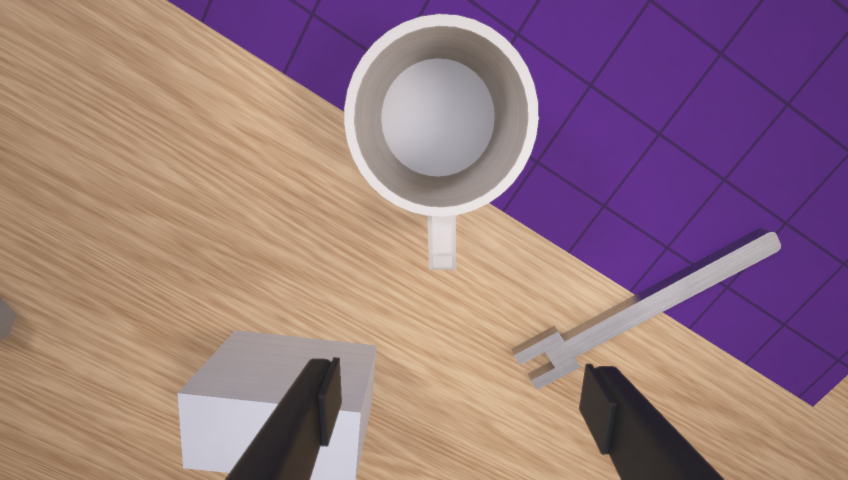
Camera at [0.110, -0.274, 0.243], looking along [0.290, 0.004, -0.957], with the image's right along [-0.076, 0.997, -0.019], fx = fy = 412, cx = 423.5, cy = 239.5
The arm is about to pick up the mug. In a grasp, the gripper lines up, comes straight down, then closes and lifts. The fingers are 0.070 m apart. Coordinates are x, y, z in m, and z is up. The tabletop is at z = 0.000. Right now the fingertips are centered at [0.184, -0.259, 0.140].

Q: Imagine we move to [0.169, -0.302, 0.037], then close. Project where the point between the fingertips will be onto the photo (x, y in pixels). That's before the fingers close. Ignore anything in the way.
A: [369, 228]

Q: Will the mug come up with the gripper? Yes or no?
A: No

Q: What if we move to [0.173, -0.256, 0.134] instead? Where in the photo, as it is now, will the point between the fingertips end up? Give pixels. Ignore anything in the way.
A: [474, 339]

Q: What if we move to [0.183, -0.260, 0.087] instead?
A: [450, 300]

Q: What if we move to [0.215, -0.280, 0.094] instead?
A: [398, 374]

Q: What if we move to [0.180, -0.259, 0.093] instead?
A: [454, 301]
